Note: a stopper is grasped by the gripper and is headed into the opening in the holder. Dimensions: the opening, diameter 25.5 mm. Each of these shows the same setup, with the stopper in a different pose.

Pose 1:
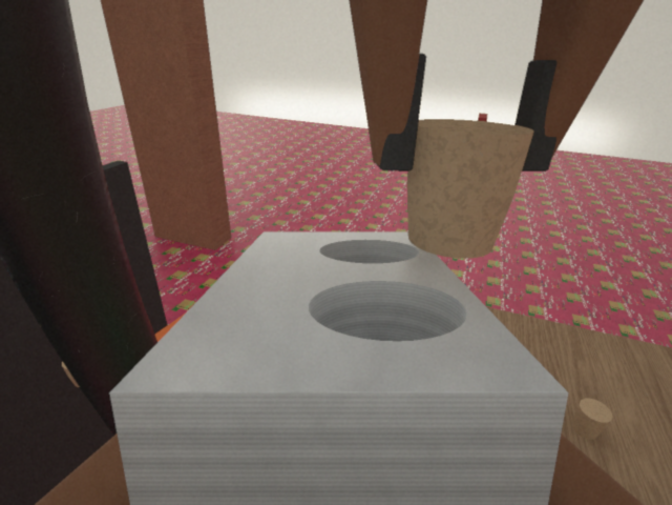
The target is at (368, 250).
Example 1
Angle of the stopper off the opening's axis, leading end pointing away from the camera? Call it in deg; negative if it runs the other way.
10
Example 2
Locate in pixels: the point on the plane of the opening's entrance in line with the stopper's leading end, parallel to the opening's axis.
(448, 248)

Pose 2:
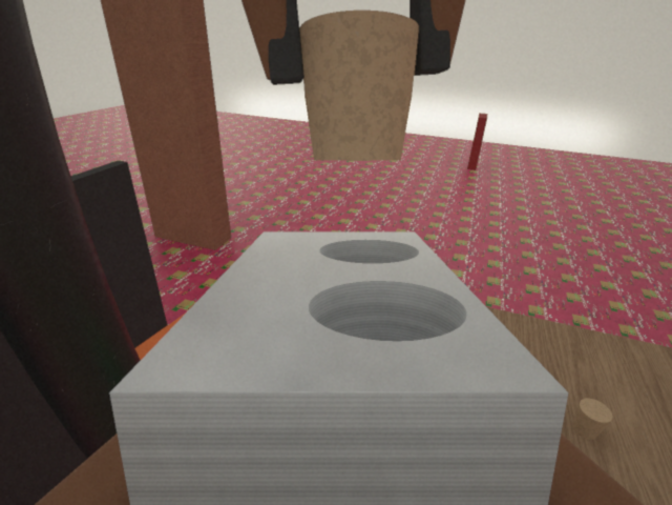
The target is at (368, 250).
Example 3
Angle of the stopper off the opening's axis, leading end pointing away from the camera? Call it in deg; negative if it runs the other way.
0
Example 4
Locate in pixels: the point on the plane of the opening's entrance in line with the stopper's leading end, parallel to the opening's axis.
(356, 248)

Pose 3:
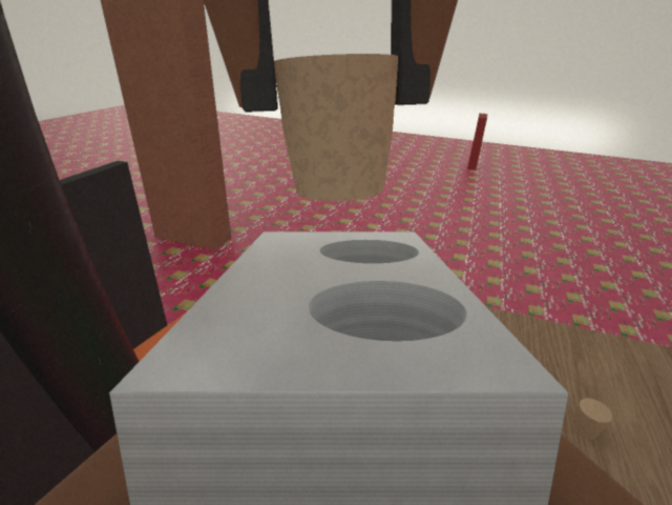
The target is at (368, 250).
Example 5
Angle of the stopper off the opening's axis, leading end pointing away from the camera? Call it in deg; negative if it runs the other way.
8
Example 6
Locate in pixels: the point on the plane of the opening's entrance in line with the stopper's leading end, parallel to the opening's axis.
(340, 250)

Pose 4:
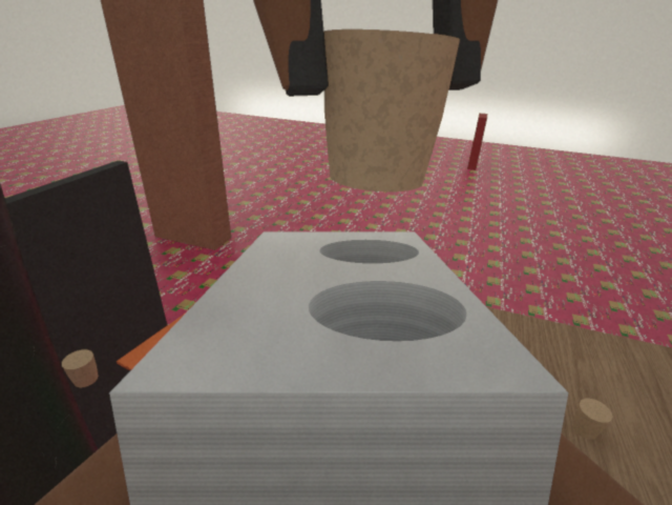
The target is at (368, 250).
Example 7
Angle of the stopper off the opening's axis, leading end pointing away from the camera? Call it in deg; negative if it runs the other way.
11
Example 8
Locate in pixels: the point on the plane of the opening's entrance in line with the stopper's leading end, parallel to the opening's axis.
(374, 255)

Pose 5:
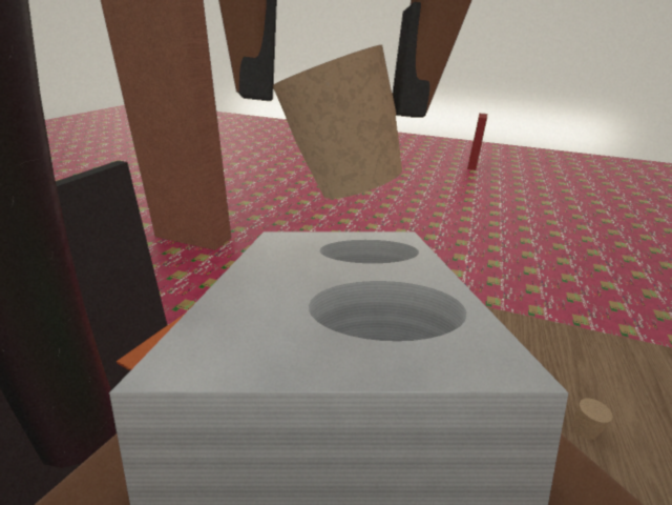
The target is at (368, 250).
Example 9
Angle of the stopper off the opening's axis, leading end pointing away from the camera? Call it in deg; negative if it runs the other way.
10
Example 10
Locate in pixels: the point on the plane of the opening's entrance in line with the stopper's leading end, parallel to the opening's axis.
(361, 245)
